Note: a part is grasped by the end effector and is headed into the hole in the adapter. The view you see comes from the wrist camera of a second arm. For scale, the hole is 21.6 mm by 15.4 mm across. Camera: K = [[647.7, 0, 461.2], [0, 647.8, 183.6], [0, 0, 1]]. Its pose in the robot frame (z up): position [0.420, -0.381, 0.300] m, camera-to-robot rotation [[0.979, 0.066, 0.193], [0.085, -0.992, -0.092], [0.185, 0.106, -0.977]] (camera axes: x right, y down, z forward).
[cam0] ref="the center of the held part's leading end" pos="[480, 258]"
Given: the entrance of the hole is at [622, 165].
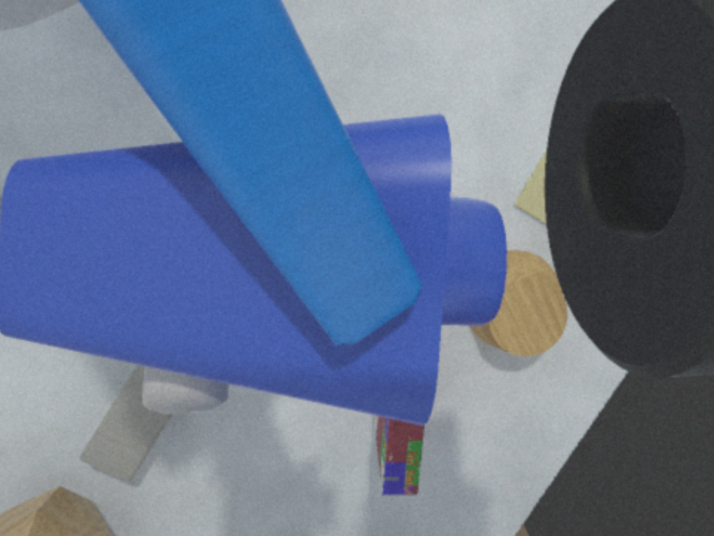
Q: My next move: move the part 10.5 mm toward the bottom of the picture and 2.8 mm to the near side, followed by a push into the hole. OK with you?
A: Not yet. That move goes the wrong way. Tilt the part's tail end 2° to the near side, pivoting on its tip. Move the part 10.5 mm toward the top of the picture and 2.8 mm to the near side. Then slide it straight in.
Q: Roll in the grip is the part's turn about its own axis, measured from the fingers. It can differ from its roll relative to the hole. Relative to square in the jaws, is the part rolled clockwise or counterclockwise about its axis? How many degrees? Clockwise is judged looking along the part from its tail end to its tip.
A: clockwise, 8°
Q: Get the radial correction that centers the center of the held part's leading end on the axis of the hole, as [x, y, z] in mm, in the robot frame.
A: [-0.1, 10.8, 1.3]
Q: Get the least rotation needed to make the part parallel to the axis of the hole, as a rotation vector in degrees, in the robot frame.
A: [0, 3, 2]
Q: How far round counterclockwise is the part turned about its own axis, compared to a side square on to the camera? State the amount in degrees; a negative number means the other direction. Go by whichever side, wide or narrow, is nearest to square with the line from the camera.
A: -7
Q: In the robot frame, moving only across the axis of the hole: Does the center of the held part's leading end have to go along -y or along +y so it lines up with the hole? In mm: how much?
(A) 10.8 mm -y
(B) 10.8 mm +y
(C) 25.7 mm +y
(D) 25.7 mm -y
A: B
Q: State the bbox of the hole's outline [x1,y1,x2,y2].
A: [577, 93, 682, 237]
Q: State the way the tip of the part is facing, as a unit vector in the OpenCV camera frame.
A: [0.97, 0.06, 0.25]
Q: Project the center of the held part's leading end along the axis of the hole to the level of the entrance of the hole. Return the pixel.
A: [608, 258]
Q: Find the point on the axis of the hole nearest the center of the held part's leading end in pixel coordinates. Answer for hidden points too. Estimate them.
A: [491, 159]
